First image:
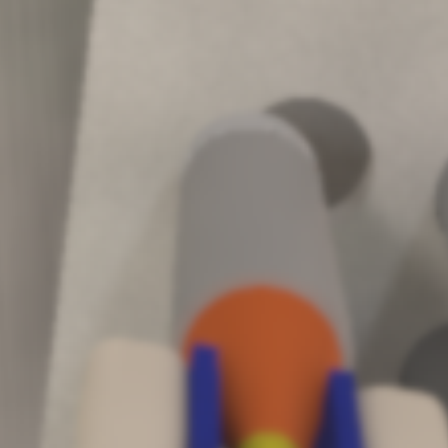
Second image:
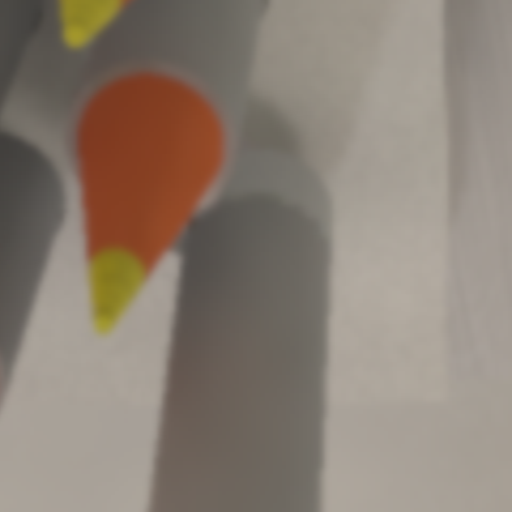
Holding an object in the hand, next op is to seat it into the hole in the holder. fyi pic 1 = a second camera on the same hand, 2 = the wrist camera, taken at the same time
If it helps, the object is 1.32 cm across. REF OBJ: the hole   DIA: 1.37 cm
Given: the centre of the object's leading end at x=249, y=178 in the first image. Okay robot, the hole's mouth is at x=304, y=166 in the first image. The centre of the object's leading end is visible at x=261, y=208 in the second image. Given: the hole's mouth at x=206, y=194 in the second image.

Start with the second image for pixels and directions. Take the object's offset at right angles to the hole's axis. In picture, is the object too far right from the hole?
Yes
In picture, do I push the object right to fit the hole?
No
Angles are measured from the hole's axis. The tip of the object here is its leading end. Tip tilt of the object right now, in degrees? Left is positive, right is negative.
+2°
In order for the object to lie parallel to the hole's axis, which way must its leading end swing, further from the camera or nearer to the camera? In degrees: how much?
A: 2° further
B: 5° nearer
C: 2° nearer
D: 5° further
D
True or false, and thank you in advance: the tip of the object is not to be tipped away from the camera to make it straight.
False
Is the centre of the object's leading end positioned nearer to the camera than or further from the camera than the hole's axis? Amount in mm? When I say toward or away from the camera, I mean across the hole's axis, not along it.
1.9 mm nearer
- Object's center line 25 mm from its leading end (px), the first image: x=253, y=236
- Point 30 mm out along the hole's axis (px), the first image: x=317, y=267
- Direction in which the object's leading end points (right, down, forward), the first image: [-0.11, -0.38, 0.92]
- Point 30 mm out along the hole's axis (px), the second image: x=174, y=347
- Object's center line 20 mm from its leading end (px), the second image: x=250, y=330
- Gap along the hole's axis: 4.8 mm
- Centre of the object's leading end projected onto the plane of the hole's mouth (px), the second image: x=264, y=186
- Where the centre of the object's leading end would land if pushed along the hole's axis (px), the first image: x=248, y=164
